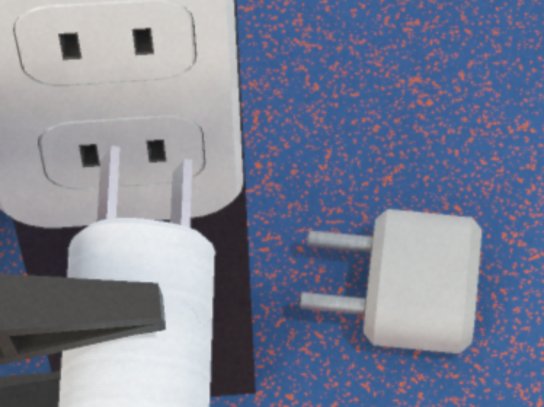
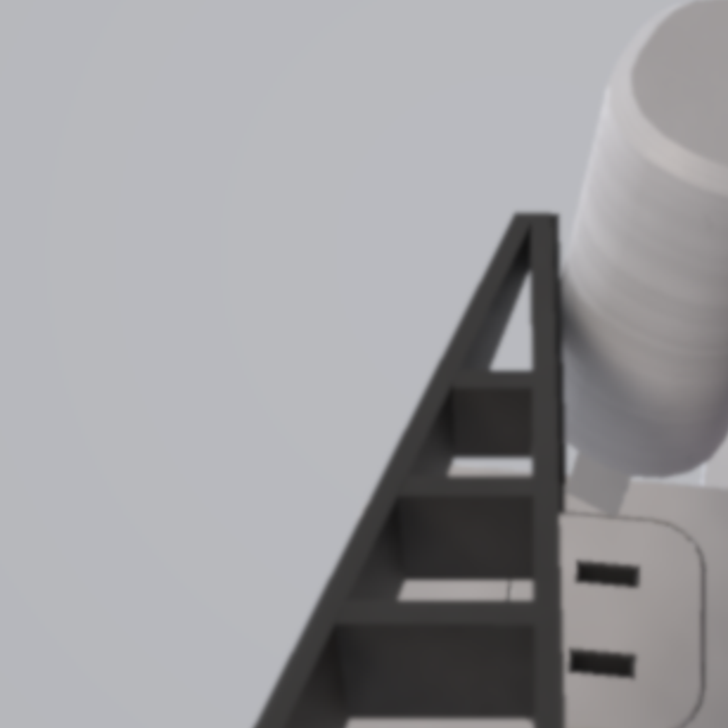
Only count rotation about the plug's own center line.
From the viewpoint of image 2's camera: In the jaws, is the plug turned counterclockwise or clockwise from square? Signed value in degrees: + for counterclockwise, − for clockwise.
-27

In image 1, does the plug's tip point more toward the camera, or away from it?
Away
